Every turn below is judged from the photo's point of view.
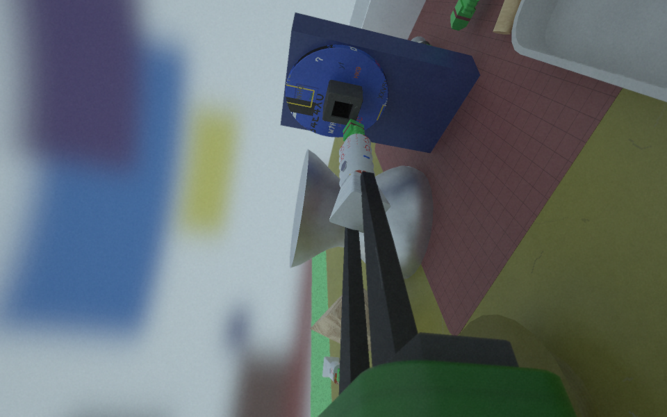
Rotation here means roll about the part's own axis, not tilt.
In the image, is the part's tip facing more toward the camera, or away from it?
away
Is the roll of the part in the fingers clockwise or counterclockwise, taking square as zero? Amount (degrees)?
15° clockwise
